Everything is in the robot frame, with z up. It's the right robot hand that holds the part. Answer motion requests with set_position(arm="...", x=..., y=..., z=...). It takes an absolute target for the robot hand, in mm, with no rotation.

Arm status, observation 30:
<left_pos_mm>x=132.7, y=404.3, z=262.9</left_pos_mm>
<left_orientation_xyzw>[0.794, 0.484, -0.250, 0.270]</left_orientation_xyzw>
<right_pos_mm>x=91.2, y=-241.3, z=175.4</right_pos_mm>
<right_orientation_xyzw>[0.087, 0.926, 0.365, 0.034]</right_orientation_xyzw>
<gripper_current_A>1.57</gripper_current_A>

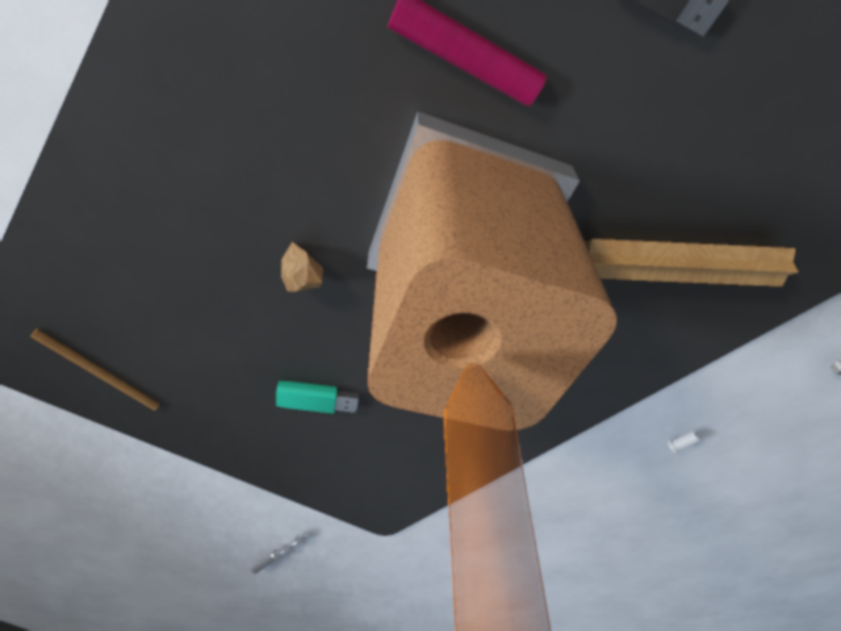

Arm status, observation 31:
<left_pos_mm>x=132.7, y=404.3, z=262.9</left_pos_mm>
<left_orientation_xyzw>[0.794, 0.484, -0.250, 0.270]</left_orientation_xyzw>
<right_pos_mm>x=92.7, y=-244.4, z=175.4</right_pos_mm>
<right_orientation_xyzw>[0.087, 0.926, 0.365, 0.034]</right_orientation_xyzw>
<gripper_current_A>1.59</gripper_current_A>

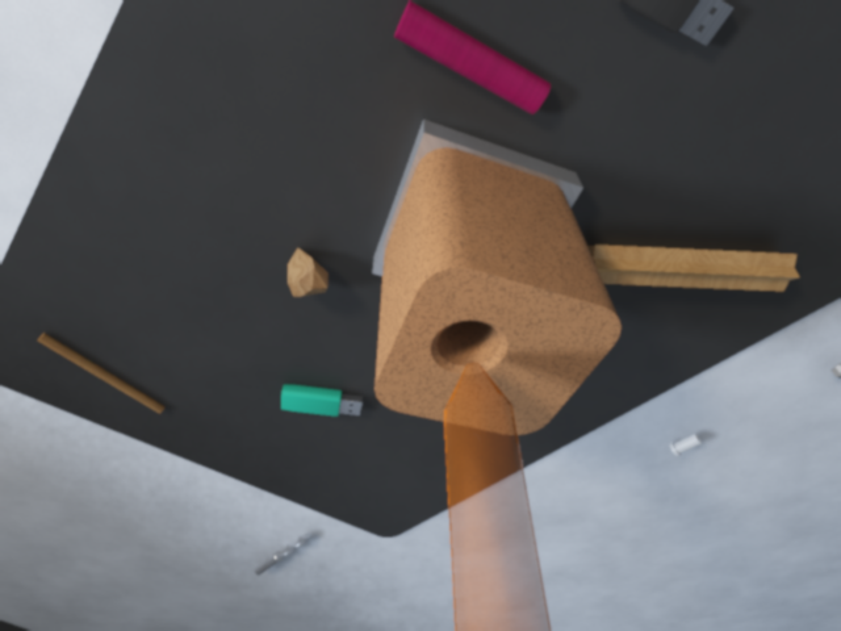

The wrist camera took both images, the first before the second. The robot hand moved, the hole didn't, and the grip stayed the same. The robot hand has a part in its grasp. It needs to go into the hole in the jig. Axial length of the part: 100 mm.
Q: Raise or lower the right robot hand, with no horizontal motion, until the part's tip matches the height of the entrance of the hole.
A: set_position(arm="right", x=92.7, y=-244.4, z=168.4)
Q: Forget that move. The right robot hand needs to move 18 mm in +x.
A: set_position(arm="right", x=110.7, y=-244.4, z=175.4)
